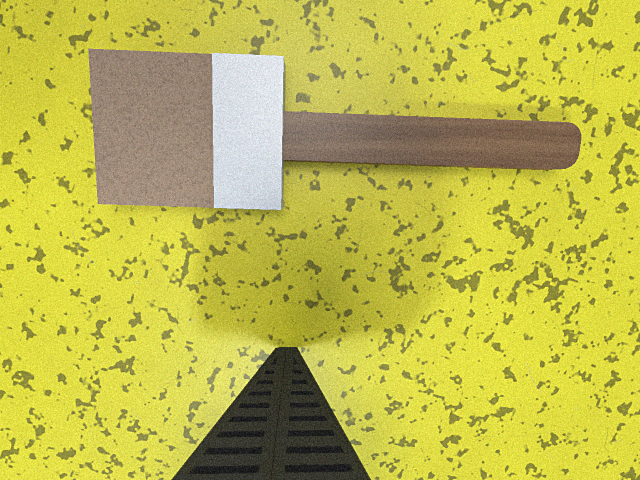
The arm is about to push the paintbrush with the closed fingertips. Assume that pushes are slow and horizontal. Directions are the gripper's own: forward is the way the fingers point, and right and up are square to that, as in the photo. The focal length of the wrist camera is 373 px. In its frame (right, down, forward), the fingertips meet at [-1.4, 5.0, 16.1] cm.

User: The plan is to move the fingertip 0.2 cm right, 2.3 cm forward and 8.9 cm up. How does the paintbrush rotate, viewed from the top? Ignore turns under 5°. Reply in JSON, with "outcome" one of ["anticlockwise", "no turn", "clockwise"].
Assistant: {"outcome": "no turn"}

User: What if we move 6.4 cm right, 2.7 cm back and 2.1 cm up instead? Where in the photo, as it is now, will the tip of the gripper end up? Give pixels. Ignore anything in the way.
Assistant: [466, 357]

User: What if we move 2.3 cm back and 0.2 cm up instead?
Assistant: [283, 393]
